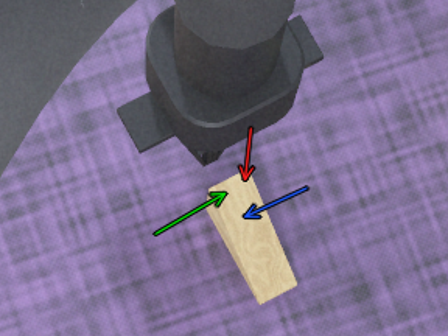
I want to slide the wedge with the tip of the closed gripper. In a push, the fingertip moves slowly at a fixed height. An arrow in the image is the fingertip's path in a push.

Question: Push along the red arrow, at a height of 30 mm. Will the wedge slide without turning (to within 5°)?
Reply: Yes
